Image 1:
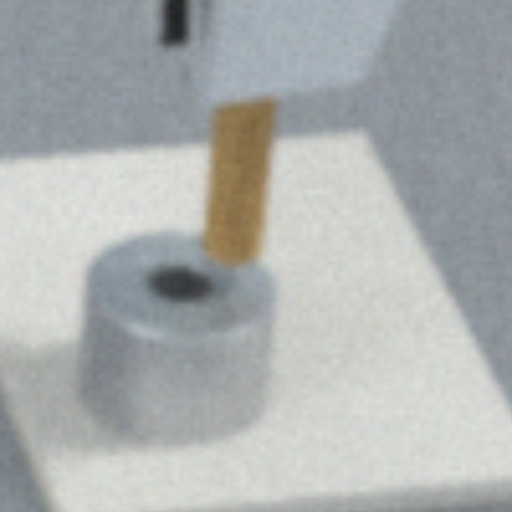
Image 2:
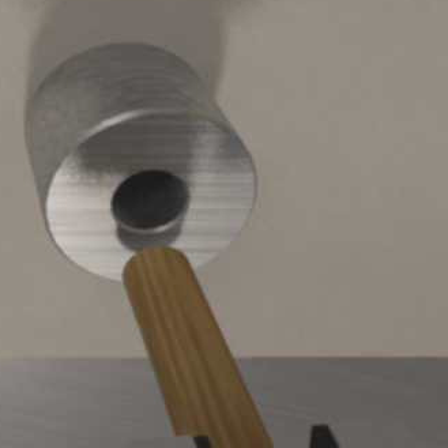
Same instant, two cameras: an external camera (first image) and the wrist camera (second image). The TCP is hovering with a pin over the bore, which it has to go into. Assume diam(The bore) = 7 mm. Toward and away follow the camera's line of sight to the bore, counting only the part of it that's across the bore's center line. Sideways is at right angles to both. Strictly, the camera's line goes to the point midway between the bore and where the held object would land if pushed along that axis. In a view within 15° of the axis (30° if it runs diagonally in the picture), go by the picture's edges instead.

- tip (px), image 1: [231, 252]
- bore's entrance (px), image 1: [181, 282]
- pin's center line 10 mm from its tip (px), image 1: [239, 172]
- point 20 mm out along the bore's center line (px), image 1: [196, 122]
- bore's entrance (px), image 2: [150, 202]
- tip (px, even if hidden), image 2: [154, 268]
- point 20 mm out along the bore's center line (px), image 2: [222, 368]
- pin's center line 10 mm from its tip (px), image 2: [186, 349]
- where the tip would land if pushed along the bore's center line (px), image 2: [146, 246]
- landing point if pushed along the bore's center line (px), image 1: [229, 277]
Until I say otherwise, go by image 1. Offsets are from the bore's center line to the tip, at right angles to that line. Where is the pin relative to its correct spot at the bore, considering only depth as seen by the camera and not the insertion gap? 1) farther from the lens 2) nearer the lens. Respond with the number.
1
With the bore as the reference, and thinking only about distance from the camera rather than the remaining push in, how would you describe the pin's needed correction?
Closer to the camera
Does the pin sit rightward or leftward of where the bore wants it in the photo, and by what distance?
Rightward, 5 mm
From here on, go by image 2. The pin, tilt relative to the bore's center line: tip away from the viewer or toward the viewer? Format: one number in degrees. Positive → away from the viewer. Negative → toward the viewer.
0
